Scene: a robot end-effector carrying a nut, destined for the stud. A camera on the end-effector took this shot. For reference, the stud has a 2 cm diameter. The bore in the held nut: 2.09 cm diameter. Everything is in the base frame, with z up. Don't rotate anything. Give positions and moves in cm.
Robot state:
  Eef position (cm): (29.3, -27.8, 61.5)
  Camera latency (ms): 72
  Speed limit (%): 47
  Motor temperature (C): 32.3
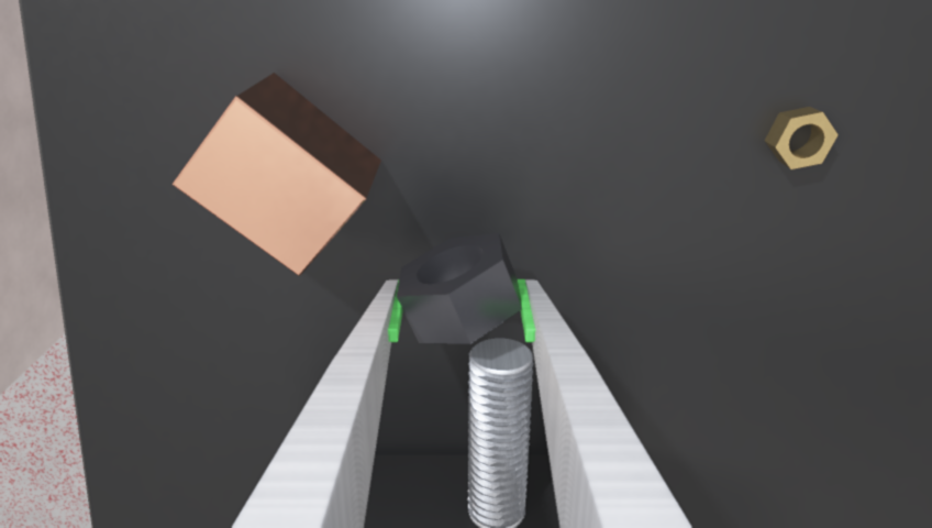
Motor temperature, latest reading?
32.3 C

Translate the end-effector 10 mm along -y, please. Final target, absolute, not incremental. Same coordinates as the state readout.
(29.3, -28.8, 61.5)
